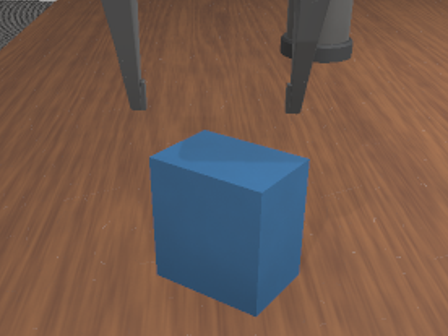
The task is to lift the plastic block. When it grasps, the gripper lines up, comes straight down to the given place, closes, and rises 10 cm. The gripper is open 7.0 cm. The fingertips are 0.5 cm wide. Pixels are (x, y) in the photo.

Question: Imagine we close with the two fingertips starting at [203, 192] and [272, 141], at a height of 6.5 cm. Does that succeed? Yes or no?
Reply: Yes
